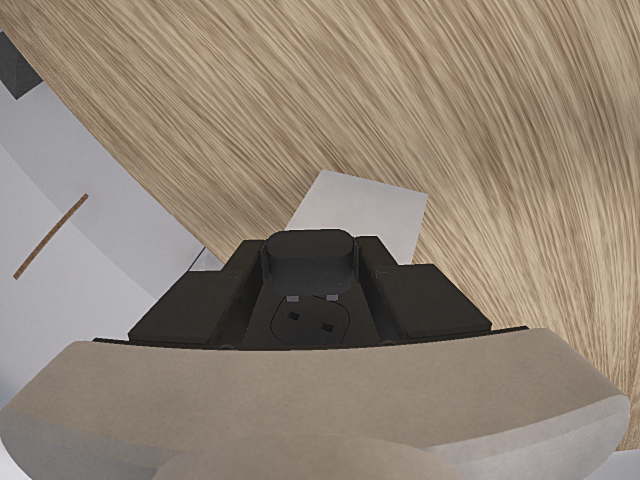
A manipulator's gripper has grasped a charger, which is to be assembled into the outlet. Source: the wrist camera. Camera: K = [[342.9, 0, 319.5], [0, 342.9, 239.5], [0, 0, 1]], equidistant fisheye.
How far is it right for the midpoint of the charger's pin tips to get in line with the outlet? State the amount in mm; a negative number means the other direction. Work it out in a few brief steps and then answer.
Tip at (312,298), outlet at (310,321)
Gap along the axis ≈ 16.9 mm
Pushed straight in, it lands at (313,313)
Its miss has a component of 4.6 px right
Scale that way ≈ 1.66 px/mm
Offset = 4.6 / 1.66 = 2.8 mm
Final answer: -2.8
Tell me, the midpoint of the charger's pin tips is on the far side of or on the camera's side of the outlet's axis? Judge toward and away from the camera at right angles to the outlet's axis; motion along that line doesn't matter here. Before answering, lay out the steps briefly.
Tip at (312,298), outlet at (310,321)
Gap along the axis ≈ 16.9 mm
Pushed straight in, it lands at (313,313)
Its miss has a component of 8.1 px away from the camera
Scale that way ≈ 1.45 px/mm
Offset = 8.1 / 1.45 = 5.6 mm
Final answer: far side
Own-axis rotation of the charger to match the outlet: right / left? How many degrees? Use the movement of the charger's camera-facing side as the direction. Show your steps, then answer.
Across its tip, its midline runs from (287,299) to (337,297)
Matched to the outlet, that would run from (289,291) to (336,306)
So it's rolled about 24° right
Final answer: left, 24°
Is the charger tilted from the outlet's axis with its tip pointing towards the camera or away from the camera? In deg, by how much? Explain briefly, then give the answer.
Tip at (312,298)
30 mm back along its center line: (310,262)
If it were straight, that would be at (309,267)
The difference has a component of 5.3 px away from the camera
At about 1.61 px/mm, that's 5.3 / 1.61 = 3.3 mm
Its tail end leans asin(3.3 / 30) = 6° that way, so its tip points towards the camera
Final answer: towards, 6°
